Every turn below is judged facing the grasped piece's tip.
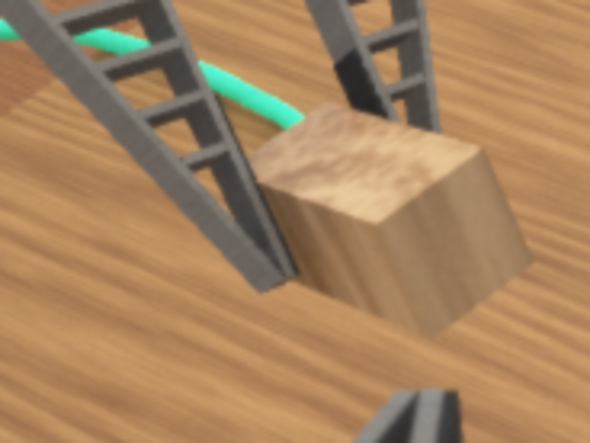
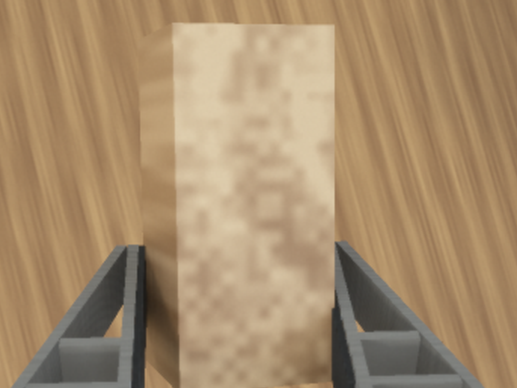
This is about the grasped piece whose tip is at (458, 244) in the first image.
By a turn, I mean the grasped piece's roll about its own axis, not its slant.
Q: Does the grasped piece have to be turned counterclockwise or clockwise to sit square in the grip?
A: Clockwise
